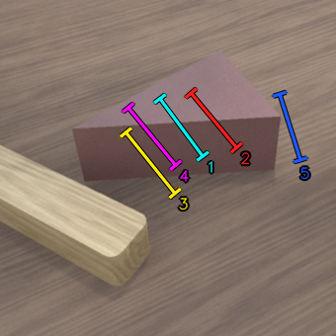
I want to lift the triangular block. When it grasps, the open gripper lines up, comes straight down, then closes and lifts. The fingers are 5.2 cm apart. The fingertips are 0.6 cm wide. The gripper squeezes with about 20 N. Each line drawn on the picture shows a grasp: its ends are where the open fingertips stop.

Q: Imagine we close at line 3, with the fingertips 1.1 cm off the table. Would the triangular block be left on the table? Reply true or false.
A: false
